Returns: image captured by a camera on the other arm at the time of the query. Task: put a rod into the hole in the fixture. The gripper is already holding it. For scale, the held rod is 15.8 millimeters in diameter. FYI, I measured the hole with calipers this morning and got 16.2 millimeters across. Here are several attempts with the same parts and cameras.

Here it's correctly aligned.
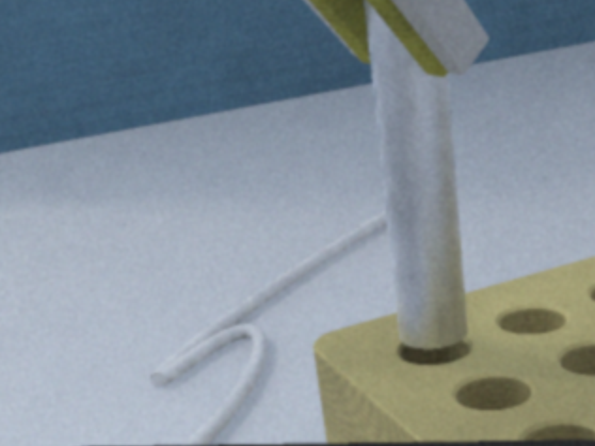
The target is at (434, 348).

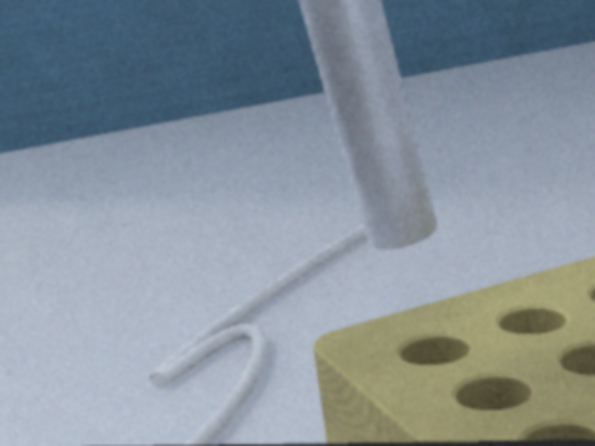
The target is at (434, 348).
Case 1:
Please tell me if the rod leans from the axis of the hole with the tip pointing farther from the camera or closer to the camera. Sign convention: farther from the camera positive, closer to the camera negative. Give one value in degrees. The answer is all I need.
2.6

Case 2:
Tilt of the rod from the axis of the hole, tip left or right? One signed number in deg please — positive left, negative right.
-8.9

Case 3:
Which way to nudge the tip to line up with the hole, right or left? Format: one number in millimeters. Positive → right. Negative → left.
4.7

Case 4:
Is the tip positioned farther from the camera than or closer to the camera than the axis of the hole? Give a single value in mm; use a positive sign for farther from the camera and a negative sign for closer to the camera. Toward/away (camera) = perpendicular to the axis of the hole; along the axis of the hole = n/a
1.3
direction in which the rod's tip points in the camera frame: [0.23, 0.83, 0.51]

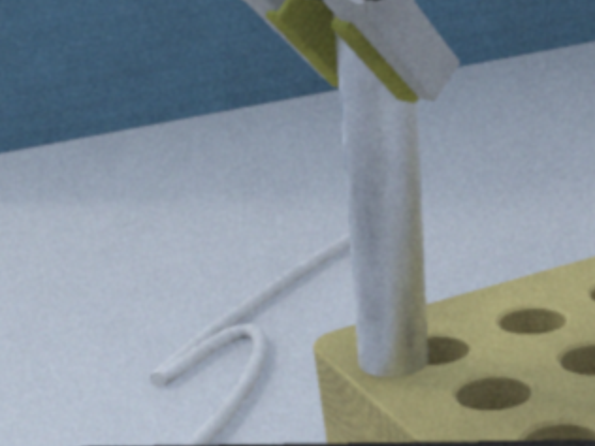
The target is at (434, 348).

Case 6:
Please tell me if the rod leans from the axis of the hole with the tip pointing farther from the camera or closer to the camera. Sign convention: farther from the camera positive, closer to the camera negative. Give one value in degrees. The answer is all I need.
-0.3

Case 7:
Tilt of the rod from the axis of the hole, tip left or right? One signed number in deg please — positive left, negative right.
2.8

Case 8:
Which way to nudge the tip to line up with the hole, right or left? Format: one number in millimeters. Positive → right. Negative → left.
9.7

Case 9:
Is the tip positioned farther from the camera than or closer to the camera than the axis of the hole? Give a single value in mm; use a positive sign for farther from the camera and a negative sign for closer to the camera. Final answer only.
-7.4
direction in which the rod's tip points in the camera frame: [0.03, 0.88, 0.48]

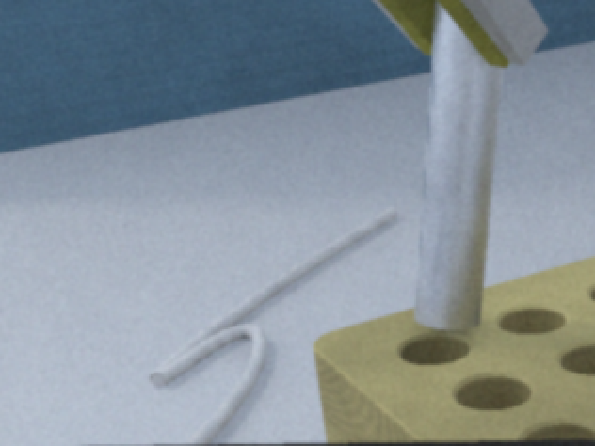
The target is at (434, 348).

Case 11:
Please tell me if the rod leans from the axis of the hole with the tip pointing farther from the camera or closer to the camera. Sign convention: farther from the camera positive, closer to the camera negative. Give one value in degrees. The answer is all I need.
-5.8

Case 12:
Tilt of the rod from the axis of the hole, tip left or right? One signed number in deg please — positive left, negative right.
8.9

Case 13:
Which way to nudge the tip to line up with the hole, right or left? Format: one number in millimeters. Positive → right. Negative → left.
-3.5

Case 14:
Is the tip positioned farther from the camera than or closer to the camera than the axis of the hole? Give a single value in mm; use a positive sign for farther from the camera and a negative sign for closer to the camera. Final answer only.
9.7
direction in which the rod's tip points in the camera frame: [-0.07, 0.92, 0.39]

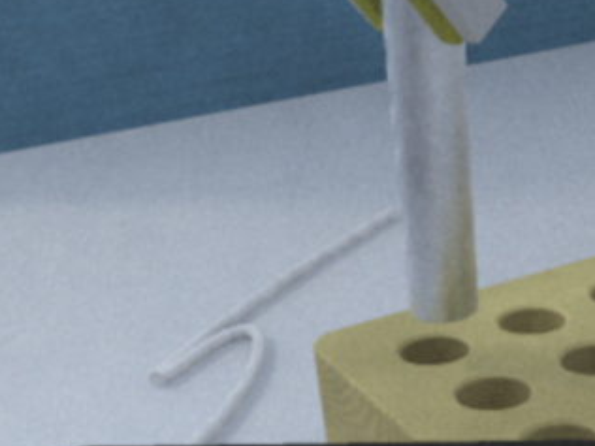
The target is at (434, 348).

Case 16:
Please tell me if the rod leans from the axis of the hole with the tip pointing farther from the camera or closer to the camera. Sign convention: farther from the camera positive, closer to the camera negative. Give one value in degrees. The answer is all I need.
4.5

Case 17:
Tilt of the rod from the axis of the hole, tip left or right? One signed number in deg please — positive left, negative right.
0.6

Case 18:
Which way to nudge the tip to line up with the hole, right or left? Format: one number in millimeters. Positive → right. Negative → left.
-2.9

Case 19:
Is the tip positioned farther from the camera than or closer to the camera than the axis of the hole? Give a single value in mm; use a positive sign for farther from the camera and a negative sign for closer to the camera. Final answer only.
-2.0
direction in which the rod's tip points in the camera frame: [0.07, 0.83, 0.55]

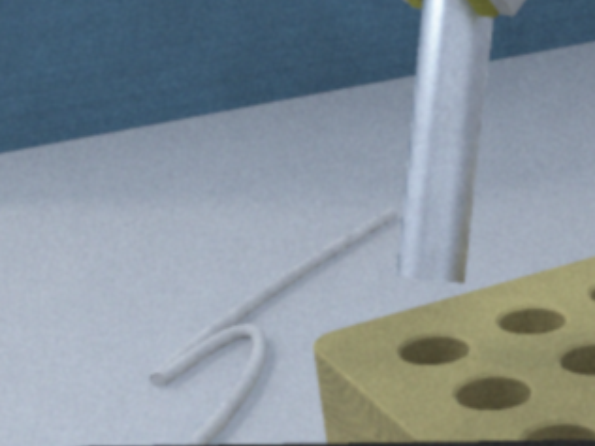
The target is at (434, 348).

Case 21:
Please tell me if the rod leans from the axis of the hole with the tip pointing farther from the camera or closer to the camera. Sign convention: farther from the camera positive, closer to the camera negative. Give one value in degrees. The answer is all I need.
-21.4

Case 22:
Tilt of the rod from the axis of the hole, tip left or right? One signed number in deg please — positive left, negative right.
11.1

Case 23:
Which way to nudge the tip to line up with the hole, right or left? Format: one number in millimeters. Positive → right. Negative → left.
-0.3

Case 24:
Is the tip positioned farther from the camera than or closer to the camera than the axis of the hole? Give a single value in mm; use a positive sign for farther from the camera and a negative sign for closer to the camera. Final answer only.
2.4
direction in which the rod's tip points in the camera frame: [-0.10, 0.99, 0.13]

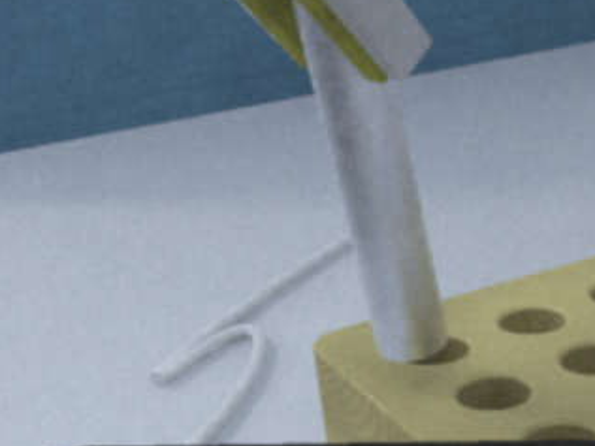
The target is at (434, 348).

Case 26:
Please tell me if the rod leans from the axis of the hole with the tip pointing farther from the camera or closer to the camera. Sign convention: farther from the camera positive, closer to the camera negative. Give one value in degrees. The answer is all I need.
4.3

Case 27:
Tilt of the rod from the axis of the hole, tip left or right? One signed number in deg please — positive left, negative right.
-6.1

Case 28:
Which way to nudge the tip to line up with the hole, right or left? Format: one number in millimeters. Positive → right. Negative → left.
4.8

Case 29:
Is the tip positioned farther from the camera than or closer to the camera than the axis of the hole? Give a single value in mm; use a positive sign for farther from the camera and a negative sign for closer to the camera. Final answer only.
-12.4
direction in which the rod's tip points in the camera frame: [0.18, 0.82, 0.54]

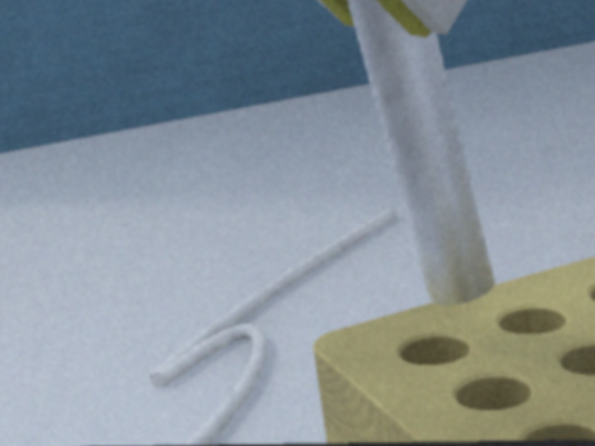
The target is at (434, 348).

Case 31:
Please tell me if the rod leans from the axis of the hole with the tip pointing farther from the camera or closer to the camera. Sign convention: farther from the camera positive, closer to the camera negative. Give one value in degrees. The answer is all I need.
2.8

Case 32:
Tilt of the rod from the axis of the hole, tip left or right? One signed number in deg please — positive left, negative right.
-9.1

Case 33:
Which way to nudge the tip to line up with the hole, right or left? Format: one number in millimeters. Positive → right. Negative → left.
-7.3

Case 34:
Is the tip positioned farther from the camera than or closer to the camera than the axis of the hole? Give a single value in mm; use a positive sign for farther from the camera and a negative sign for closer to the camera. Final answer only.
5.7
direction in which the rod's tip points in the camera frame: [0.24, 0.83, 0.51]
